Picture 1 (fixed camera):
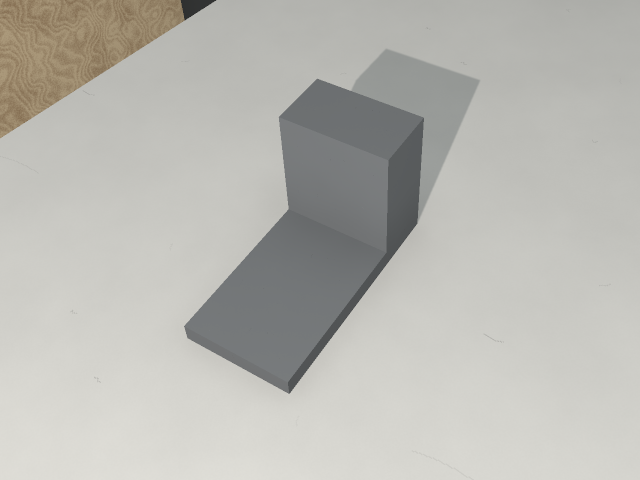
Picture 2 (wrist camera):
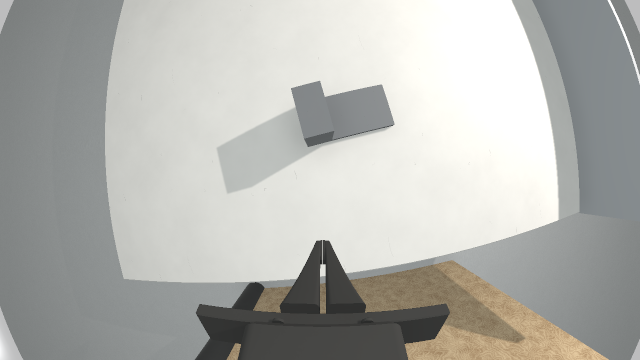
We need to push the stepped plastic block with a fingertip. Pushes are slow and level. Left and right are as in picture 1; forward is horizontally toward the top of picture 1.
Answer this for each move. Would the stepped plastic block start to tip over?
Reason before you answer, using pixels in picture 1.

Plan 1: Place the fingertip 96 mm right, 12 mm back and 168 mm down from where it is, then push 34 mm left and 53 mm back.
Center of mass: [335, 204]
Path: [373, 120] to [311, 190]
The push is 15 mm up, and the edge of the base is 72 mm past the center of mass.
Tipping takes table friction over about 4.8, and most tables have less.
Answer: No.
